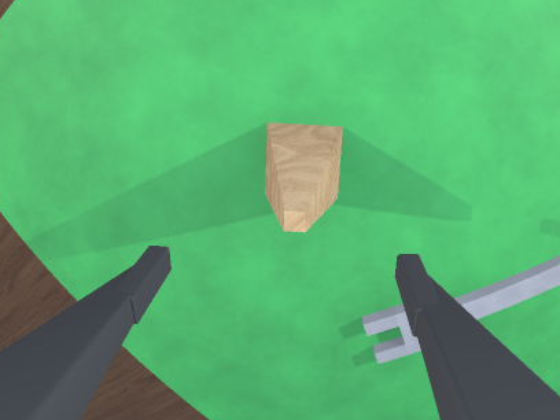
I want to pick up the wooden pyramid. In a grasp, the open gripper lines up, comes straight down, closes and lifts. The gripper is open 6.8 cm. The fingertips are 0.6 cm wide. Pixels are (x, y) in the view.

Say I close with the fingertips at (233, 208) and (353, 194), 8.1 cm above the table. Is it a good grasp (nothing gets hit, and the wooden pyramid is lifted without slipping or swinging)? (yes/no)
yes
